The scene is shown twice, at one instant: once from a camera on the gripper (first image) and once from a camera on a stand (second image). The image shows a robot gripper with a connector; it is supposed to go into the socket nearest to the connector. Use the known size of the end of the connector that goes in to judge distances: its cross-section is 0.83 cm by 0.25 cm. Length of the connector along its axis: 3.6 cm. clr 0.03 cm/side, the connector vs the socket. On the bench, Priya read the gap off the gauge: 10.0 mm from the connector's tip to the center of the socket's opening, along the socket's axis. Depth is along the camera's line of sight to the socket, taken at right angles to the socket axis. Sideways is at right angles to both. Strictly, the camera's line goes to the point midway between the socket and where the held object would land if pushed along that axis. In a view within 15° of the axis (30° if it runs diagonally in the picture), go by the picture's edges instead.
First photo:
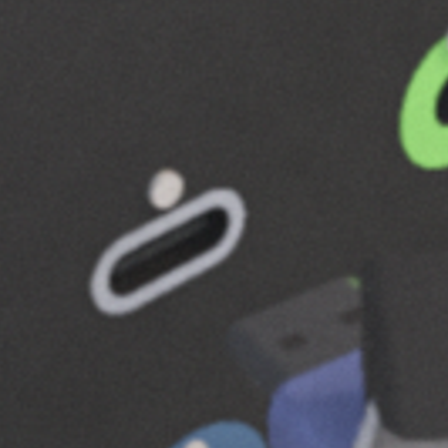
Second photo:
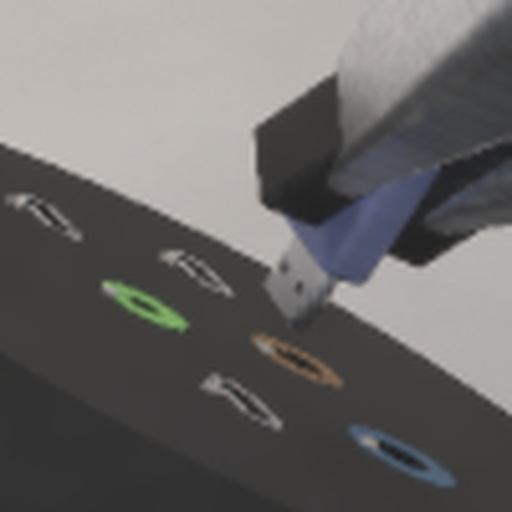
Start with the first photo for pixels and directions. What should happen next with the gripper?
Swing the connector's back end 7 degrees up in the image and 6 degrees farther from the camera, pivoting on its tip. Move the connector 1 mm down in the image and 1 mm farther from the camera. Then guide it straight in.
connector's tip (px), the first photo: (289, 314)
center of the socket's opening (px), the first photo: (169, 250)
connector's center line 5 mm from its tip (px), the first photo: (342, 365)
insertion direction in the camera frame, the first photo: [-0.62, -0.45, 0.65]
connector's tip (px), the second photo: (284, 308)
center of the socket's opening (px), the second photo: (246, 402)
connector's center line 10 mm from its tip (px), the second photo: (338, 225)
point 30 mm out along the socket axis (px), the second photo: (389, 131)
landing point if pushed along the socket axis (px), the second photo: (236, 398)
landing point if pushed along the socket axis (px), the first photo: (170, 234)
